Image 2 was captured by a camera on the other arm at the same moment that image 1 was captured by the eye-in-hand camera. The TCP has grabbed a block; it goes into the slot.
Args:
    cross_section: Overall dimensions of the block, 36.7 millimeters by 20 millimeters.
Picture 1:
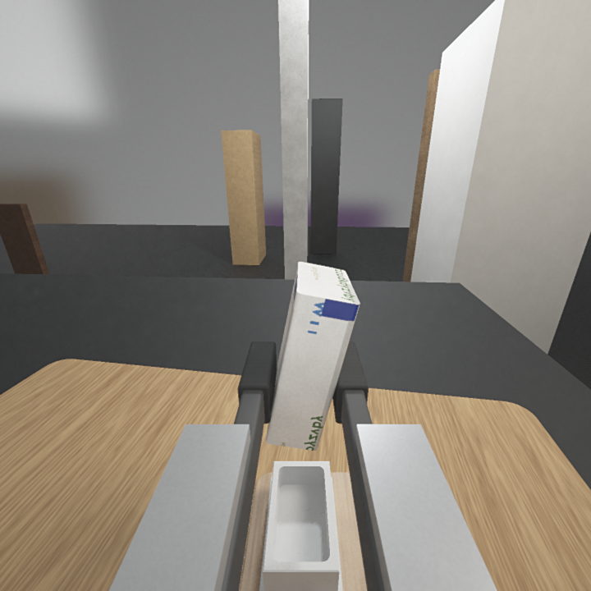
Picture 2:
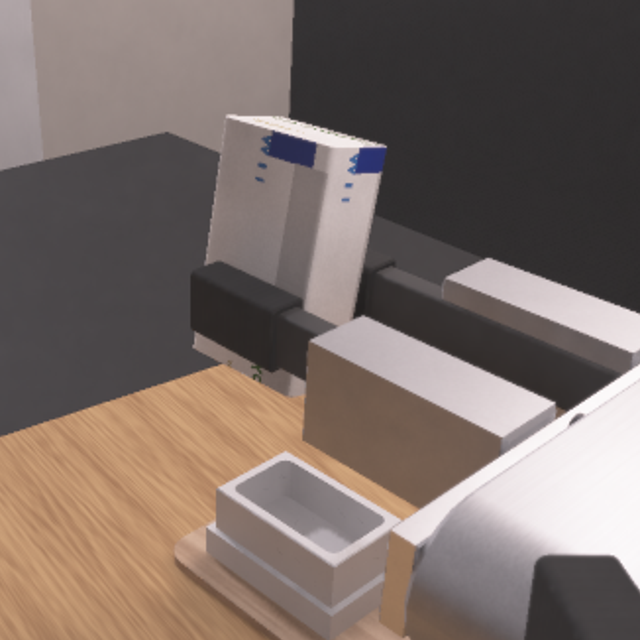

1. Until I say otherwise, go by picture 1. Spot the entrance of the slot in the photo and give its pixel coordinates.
[301, 507]
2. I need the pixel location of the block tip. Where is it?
[293, 411]
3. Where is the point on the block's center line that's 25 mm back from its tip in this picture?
[304, 363]
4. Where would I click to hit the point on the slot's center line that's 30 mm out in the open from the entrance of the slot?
[301, 456]
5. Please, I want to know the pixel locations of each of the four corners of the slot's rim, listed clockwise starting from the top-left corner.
[279, 466], [323, 466], [330, 561], [271, 561]
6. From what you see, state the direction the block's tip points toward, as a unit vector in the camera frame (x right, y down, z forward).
[-0.20, 0.92, 0.34]
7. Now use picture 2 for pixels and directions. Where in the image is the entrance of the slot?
[308, 503]
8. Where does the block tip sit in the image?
[264, 365]
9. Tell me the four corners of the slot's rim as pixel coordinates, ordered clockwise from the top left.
[230, 488], [285, 457], [388, 520], [333, 556]
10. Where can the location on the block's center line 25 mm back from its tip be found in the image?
[280, 274]
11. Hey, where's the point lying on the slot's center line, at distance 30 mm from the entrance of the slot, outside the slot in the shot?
[314, 411]
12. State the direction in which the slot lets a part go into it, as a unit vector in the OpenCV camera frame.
[0.00, 0.86, 0.51]
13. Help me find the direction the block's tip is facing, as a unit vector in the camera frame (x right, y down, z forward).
[-0.14, 0.92, 0.37]
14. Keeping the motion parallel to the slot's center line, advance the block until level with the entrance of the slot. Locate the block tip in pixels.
[260, 484]
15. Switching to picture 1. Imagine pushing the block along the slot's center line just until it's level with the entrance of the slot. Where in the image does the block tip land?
[294, 474]
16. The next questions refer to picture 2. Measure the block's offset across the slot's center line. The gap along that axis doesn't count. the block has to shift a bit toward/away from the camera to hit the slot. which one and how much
toward, 7.5 mm
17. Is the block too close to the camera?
No.
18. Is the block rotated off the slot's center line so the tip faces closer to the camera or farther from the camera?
Closer
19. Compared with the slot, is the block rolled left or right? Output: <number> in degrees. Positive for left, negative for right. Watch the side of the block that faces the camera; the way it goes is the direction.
0
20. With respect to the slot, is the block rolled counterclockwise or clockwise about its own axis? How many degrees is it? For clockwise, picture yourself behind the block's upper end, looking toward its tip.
0°
